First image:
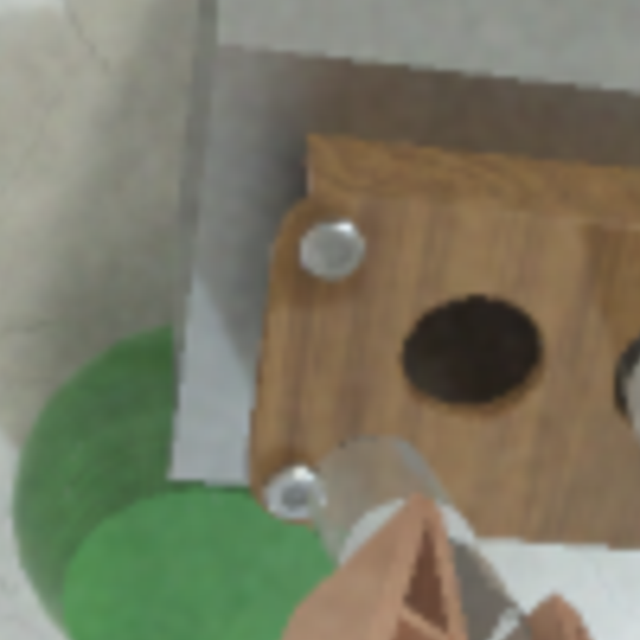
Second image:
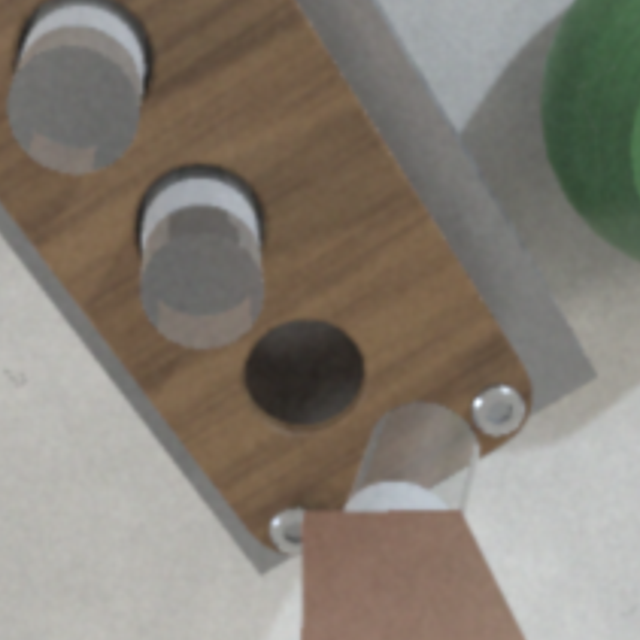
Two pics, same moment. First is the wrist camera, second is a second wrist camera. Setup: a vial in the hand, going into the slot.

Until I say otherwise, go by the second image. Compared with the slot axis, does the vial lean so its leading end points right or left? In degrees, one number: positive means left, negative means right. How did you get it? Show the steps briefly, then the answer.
Leading end at (425, 447)
10 mm back along its center line: (412, 490)
If it were straight, that would be at (437, 485)
The difference has a component of 24.9 px left
At about 8.87 px/mm, that's 24.9 / 8.87 = 2.8 mm
Its tail end leans asin(2.8 / 10) = 16° that way, so its leading end points right
Answer: -16
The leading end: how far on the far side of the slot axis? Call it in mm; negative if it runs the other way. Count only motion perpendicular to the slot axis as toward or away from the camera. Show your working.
The second image: leading end at (425, 447), slot at (305, 378)
The first image: leading end at (369, 491), slot at (473, 360)
Let g be the gap along the axis, d the offset away from the second image's camera, and s the offset to the right in the second image
s ≈ 12.1 mm
In the second image it looks 10.3 mm out along the axis: 0.4 g + 0.91 d - 0.07 s = 10.3
In the first image it looks 10.9 mm out along the axis: 0.54 g - 0.53 d + 0.65 s = 10.9
Solving: g = 12.3 mm, d = 6.8 mm
Answer: 6.8
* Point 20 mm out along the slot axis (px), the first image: (495, 469)
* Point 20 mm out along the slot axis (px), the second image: (317, 448)
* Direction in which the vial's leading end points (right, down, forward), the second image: [0.17, -0.49, 0.86]
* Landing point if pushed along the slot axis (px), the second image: (412, 404)
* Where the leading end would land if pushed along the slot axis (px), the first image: (361, 424)
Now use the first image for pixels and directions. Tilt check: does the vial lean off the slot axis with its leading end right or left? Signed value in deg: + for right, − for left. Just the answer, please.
-9
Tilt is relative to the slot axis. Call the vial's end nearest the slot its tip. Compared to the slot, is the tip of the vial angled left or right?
Left.
